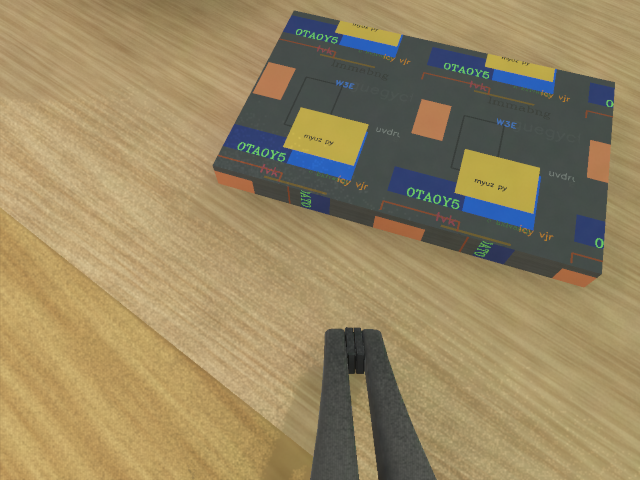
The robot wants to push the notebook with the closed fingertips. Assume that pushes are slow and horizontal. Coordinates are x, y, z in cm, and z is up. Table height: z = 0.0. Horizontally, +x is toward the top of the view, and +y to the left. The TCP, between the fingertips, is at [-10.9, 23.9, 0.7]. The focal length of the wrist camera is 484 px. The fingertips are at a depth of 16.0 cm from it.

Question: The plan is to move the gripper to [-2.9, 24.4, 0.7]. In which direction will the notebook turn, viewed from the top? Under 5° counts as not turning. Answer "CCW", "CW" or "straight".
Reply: CW

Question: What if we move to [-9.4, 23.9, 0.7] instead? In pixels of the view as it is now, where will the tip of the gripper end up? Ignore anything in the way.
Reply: [351, 293]

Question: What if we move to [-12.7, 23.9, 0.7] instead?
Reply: [354, 391]
